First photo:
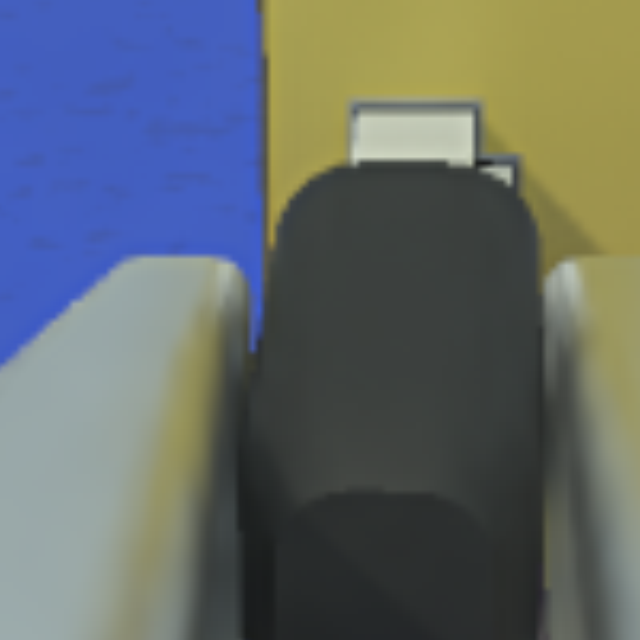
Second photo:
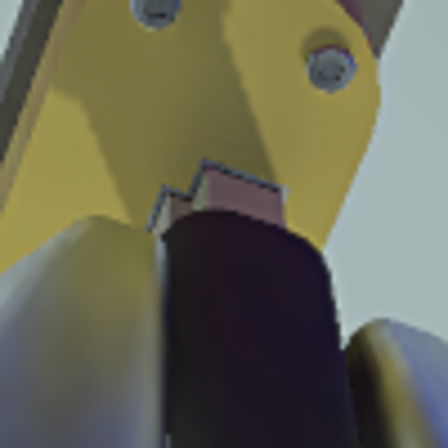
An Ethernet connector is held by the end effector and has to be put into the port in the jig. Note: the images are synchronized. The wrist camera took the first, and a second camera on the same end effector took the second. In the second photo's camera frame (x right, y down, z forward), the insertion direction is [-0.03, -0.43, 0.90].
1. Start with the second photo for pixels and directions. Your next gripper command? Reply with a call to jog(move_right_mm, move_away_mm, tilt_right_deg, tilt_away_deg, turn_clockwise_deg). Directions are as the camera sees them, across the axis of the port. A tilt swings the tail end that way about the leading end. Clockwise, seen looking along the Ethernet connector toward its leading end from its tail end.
jog(0.0, 0.0, 0, 0, 0)
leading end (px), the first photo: [415, 205]
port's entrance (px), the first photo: [415, 203]
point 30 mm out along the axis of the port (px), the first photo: [397, 422]
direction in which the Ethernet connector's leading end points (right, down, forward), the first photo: [0.03, -0.42, 0.91]
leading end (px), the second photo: [218, 241]
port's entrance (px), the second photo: [218, 240]
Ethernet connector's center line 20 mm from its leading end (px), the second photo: [225, 341]
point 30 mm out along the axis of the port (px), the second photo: [230, 399]
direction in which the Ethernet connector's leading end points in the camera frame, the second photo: [-0.03, -0.43, 0.90]
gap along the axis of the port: 0.2 mm
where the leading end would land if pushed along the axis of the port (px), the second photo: [218, 240]
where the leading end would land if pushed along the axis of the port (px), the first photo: [415, 203]
